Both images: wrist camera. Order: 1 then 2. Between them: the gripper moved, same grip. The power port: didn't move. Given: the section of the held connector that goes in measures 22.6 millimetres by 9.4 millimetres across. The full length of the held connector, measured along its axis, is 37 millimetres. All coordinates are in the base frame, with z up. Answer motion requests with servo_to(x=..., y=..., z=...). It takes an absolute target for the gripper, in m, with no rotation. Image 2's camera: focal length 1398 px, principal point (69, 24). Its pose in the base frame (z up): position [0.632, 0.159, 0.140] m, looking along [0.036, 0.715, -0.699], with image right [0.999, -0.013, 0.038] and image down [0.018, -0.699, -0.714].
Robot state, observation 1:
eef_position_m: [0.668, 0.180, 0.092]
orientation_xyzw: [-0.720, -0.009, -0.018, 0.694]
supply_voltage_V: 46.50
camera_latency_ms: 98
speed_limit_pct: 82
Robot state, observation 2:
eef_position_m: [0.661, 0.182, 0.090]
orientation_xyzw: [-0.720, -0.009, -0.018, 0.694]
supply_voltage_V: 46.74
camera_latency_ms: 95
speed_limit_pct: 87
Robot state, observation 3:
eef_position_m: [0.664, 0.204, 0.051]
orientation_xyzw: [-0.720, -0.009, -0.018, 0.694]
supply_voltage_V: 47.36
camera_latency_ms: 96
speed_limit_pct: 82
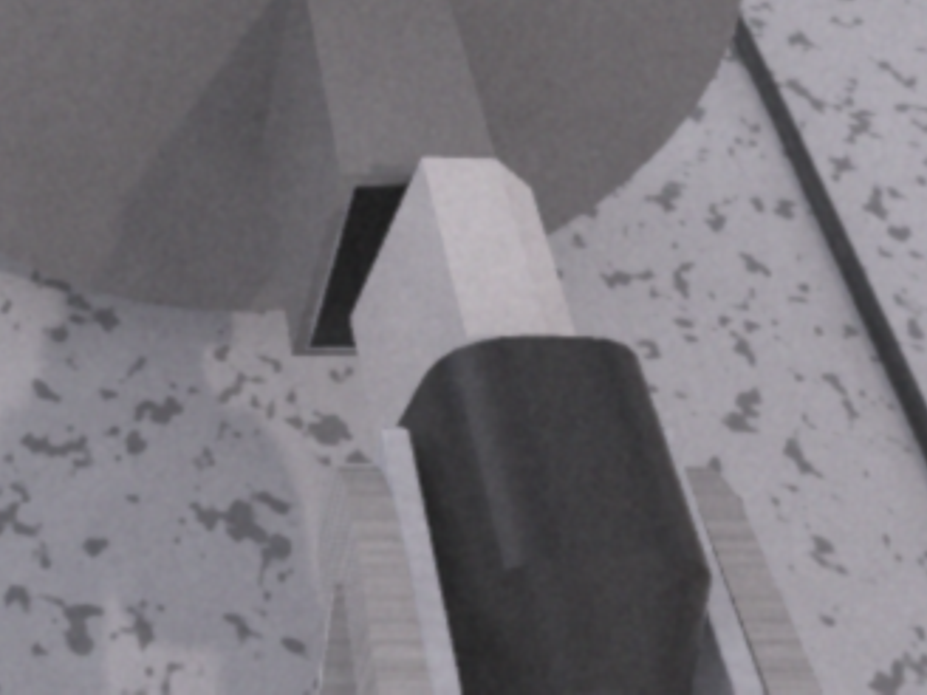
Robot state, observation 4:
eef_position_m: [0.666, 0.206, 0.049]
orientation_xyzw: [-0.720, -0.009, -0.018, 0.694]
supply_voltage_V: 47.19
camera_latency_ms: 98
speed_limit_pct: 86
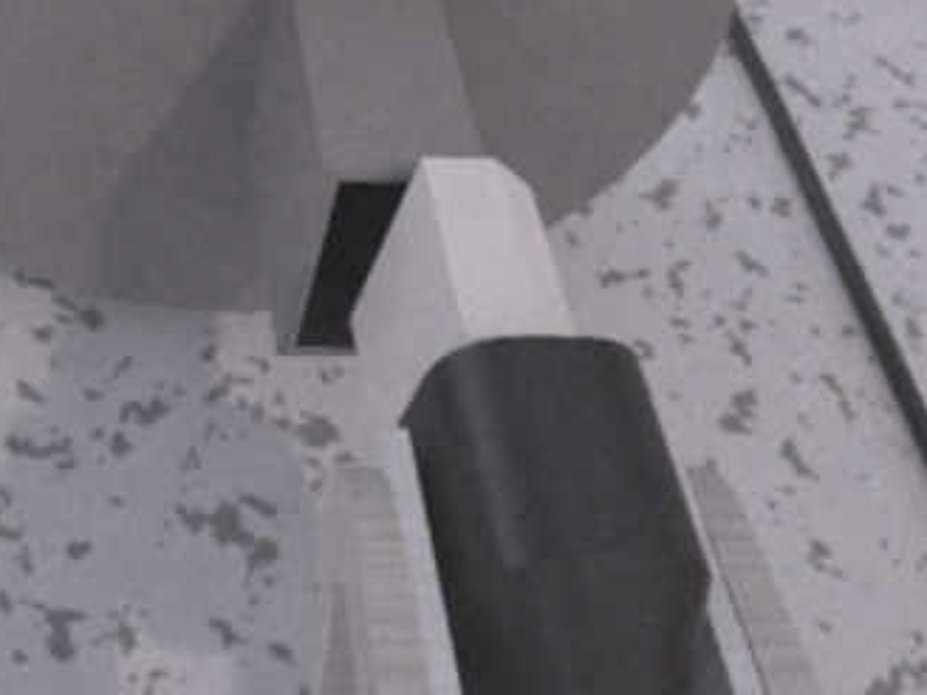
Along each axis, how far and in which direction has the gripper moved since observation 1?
[-0.002, 0.026, -0.043]
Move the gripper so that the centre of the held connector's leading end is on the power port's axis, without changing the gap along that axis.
servo_to(x=0.662, y=0.206, z=0.044)
